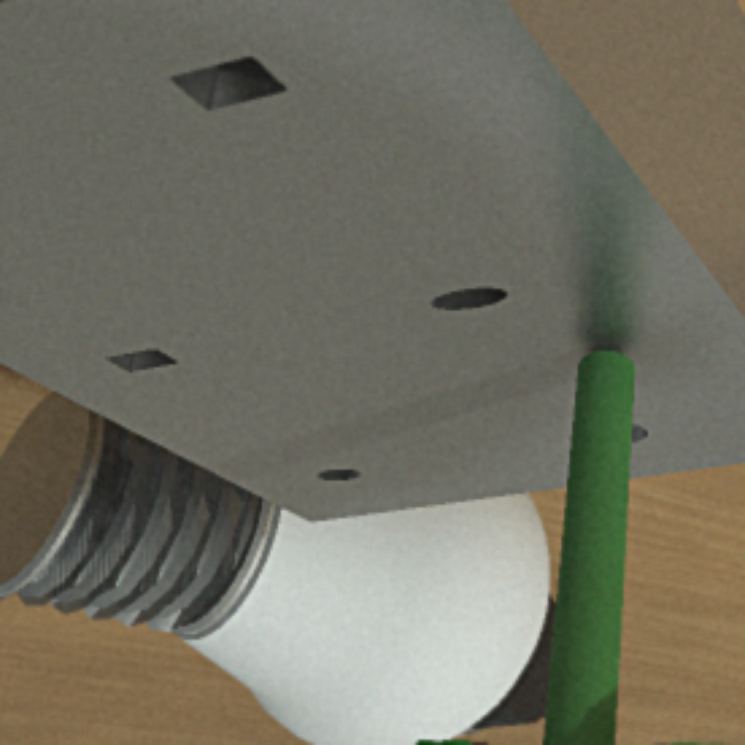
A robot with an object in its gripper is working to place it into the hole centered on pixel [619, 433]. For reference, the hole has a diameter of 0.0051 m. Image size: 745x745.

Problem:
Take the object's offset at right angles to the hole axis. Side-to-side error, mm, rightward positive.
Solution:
-1.1 mm
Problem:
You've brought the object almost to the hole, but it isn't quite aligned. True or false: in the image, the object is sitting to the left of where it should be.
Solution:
True
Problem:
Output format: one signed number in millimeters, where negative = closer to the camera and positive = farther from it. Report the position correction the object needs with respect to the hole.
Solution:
16.4
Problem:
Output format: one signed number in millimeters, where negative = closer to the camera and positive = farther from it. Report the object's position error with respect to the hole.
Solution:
-16.4
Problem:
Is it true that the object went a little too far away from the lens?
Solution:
No
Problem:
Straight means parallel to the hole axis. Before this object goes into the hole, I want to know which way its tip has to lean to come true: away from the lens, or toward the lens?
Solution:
Toward the lens
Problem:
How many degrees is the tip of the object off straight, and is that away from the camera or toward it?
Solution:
11.8°, away from the camera
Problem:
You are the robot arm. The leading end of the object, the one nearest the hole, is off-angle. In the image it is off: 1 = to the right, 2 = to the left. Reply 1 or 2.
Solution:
1
